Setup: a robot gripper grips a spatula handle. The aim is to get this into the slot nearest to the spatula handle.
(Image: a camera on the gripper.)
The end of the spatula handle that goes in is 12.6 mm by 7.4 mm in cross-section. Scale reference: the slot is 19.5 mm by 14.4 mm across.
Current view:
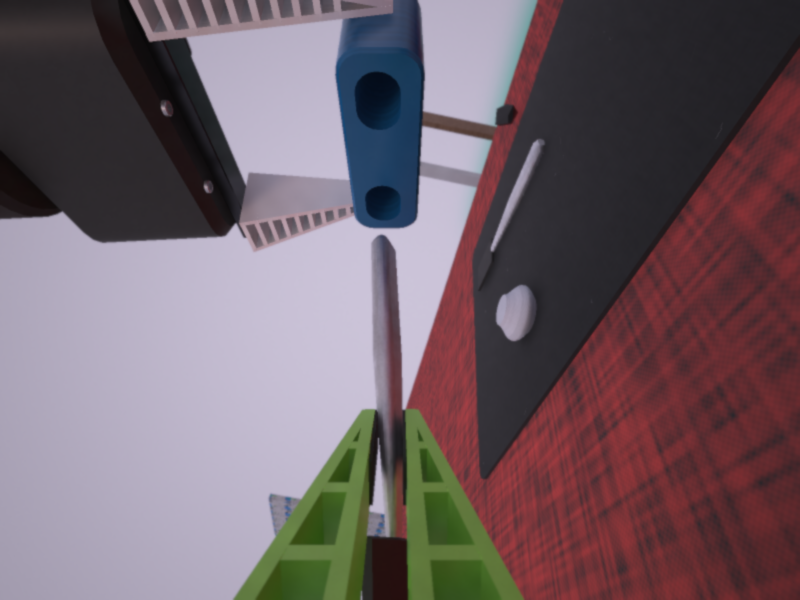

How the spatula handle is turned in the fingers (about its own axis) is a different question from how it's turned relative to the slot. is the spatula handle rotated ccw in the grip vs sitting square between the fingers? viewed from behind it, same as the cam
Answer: yes

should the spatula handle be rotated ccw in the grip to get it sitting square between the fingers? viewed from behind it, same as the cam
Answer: no

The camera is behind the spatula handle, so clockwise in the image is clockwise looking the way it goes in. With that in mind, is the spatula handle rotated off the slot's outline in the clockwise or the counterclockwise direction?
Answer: It's rotated off in the counterclockwise direction.

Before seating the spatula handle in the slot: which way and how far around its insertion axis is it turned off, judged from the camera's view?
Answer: counterclockwise 24°

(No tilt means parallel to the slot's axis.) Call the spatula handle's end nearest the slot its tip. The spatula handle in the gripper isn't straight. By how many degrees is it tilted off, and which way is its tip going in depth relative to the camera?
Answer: 2°, tip away from the camera

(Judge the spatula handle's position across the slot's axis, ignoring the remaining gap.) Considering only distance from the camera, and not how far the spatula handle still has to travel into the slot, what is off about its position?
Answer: It is too far from the camera

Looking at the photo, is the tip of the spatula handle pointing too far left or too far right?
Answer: It's pointing too far left.

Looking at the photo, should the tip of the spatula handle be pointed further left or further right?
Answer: It should be pointed further right.

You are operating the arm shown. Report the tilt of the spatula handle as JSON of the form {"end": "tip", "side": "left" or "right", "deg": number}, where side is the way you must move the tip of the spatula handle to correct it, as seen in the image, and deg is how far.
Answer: {"end": "tip", "side": "right", "deg": 3}
